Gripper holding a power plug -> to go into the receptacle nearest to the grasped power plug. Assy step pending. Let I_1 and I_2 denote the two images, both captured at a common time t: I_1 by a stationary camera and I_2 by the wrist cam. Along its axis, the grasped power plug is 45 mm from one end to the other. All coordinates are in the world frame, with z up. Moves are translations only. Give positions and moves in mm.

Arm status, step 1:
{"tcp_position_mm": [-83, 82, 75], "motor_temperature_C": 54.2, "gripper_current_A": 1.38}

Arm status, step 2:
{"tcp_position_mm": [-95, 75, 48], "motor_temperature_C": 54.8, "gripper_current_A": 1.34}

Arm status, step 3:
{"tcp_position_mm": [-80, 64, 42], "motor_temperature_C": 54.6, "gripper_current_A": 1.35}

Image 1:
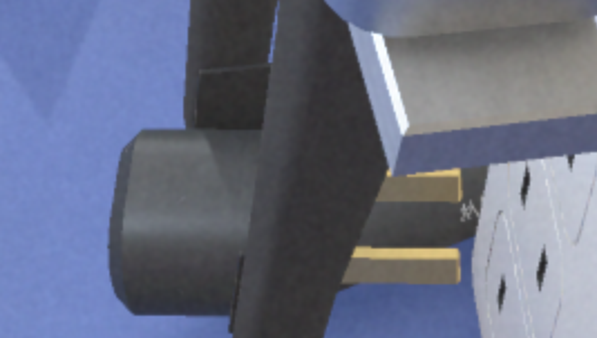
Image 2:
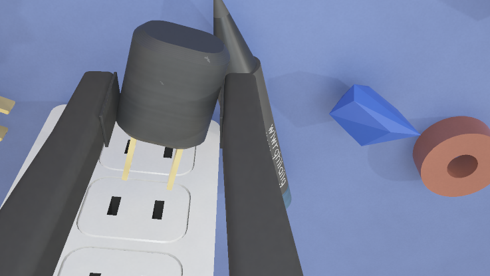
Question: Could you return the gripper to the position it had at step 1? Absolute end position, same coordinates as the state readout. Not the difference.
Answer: [-83, 82, 75]

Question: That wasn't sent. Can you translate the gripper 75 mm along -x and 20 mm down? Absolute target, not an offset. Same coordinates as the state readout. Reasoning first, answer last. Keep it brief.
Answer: Now at [-80, 64, 42]
Move by [-75, 0, -20]
x: -80 - 75 = -155
y: 64 + 0 = 64
z: 42 - 20 = 22
So: [-155, 64, 22]
